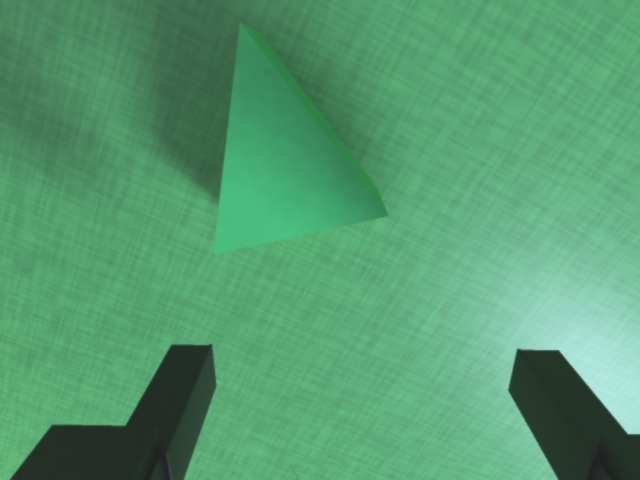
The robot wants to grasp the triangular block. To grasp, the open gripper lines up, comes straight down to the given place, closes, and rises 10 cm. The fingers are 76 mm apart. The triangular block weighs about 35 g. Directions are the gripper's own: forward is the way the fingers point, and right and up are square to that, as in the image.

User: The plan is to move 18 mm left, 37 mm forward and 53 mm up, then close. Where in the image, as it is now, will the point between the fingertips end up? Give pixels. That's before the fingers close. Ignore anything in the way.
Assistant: (299, 133)

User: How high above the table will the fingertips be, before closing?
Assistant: 10 mm

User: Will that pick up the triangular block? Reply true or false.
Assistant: true

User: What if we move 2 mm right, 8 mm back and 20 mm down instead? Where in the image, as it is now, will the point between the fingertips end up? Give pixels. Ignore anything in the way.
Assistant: (368, 452)
